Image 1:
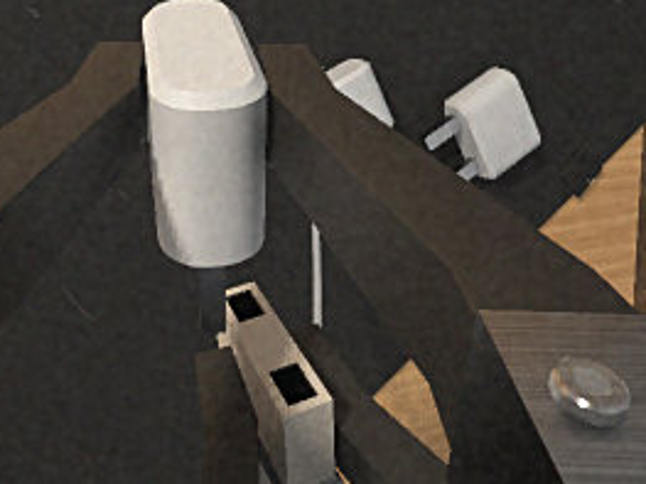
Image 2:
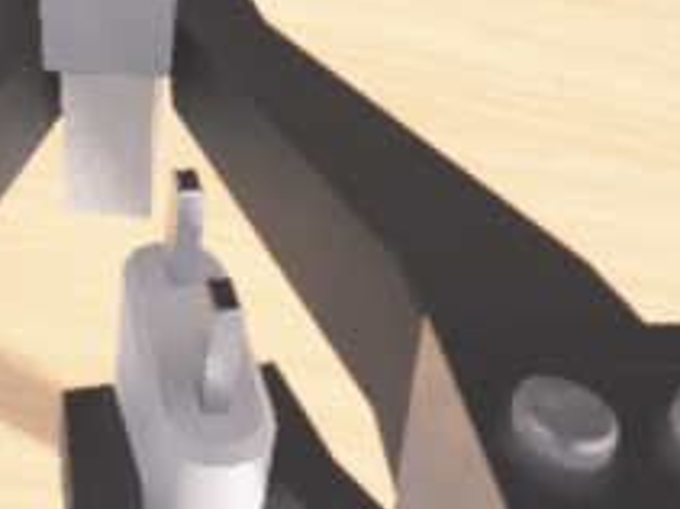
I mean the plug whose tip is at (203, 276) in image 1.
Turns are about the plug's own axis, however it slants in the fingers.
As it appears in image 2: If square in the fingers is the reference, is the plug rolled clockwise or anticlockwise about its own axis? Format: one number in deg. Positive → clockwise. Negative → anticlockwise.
7.2
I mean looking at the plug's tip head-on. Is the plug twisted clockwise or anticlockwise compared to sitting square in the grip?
Clockwise
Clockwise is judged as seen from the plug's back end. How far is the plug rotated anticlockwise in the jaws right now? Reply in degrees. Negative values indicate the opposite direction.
7.2
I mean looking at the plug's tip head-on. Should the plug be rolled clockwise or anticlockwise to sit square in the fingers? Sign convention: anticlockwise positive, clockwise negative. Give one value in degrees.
7.2
